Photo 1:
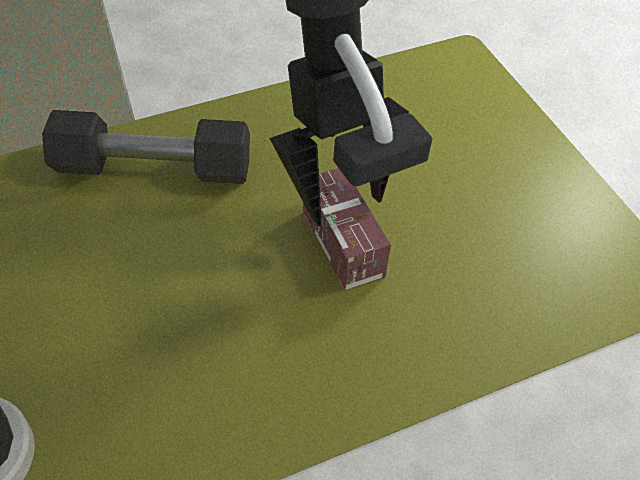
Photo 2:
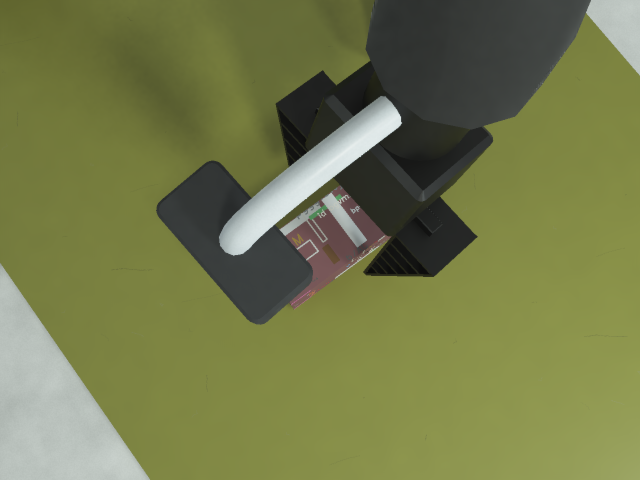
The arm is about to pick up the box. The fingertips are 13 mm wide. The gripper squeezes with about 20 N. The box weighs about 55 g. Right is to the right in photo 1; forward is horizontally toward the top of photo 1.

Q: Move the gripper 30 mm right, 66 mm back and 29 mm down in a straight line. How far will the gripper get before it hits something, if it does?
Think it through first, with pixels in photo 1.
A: Path of the gripper's tip: (347, 210) to (380, 288)
Height above the table: 51 mm to 22 mm
Nothing is in the way.
Answer: All the way
